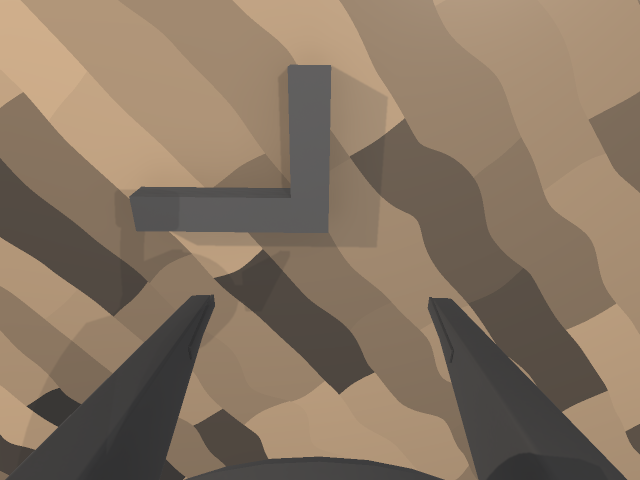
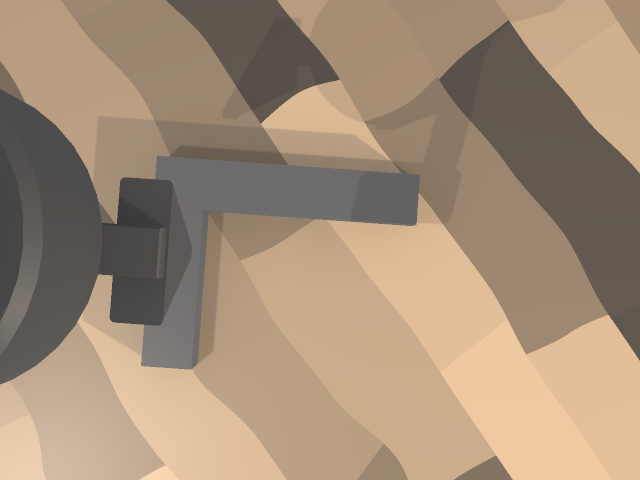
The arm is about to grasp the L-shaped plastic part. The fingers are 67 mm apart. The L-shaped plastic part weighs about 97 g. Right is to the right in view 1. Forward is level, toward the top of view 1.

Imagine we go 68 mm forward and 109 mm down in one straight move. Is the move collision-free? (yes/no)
yes
